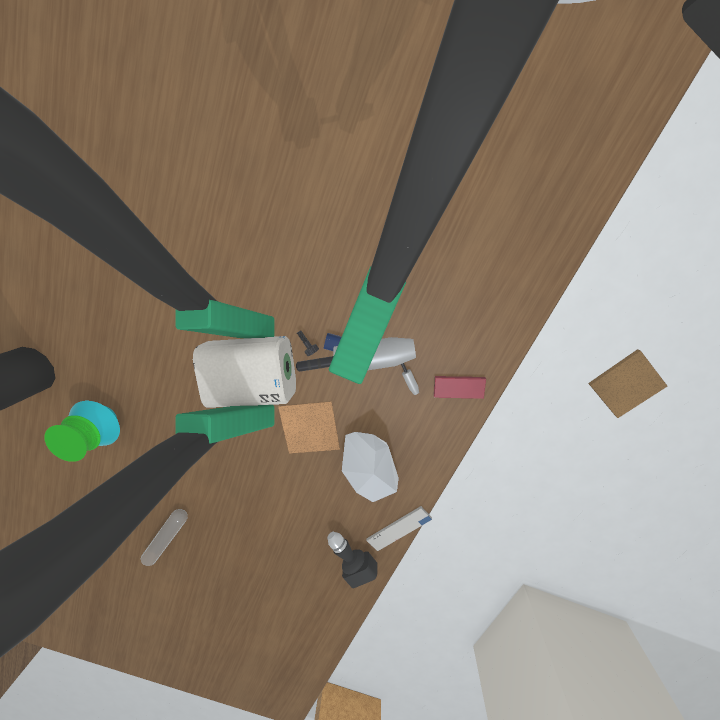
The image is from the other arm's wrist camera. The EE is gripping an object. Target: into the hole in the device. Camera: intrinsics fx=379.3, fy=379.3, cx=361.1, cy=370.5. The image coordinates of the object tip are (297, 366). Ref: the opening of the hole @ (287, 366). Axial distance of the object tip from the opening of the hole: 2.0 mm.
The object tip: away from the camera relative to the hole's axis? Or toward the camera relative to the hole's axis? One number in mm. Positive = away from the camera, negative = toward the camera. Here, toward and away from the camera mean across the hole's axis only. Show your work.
Tip at (297, 366), hole at (287, 366)
Gap along the axis ≈ 2.0 mm
Pushed straight in, it lands at (291, 367)
Its miss has a component of 3.8 px away from the camera
Scale that way ≈ 0.84 px/mm
Offset = 3.8 / 0.84 = 4.5 mm
Final answer: +4.5
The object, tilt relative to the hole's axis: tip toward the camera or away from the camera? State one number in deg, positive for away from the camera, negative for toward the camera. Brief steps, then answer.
If it were straight, the object would be seen about 75° from end-on
It's seen about 74° from end-on
Its back end leans 75 - 74 = 1° toward the camera, so its tip points away from the camera
Final answer: +1
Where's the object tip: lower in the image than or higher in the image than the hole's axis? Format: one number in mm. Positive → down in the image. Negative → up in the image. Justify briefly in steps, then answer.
Tip at (297, 366), hole at (287, 366)
Gap along the axis ≈ 2.0 mm
Pushed straight in, it lands at (291, 367)
Its miss has a component of 1.0 px down in the image
Scale that way ≈ 2.96 px/mm
Offset = 1.0 / 2.96 = 0.3 mm
Final answer: +0.3
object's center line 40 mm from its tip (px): (413, 348)
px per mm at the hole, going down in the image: 3.0
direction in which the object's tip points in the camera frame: [-0.98, 0.15, 0.12]
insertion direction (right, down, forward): [-0.99, 0.05, 0.10]
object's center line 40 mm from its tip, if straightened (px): (414, 360)
